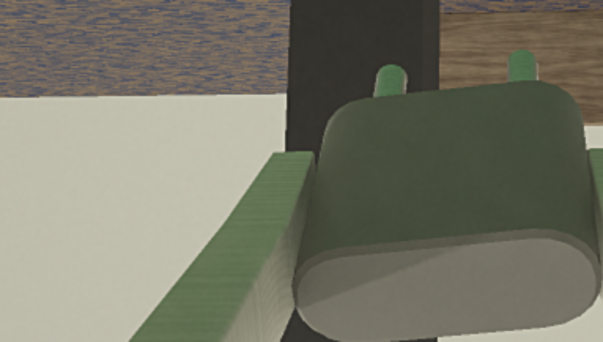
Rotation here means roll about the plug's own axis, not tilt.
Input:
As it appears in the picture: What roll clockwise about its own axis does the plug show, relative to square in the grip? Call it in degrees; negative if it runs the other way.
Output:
-7
